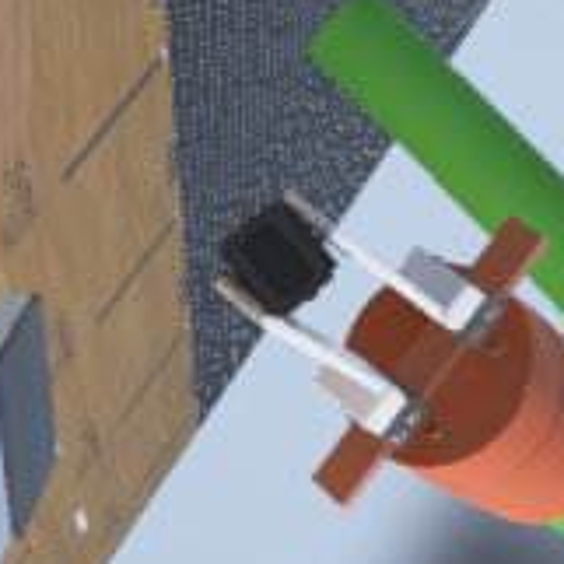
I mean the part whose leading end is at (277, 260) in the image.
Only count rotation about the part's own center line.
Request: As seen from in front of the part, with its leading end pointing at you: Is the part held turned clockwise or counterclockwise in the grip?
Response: clockwise
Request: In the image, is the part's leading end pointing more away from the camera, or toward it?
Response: toward
